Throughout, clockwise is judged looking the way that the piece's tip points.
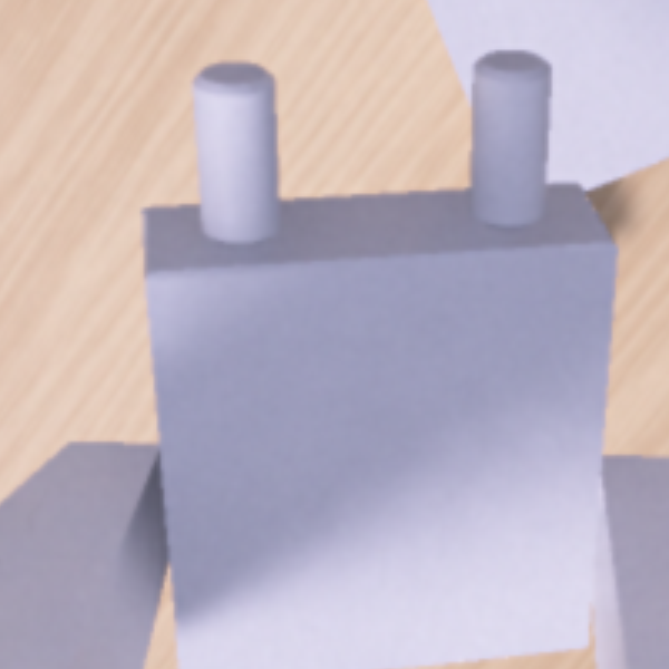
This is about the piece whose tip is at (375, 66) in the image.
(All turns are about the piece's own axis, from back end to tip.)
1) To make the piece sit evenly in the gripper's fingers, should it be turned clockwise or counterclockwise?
counterclockwise
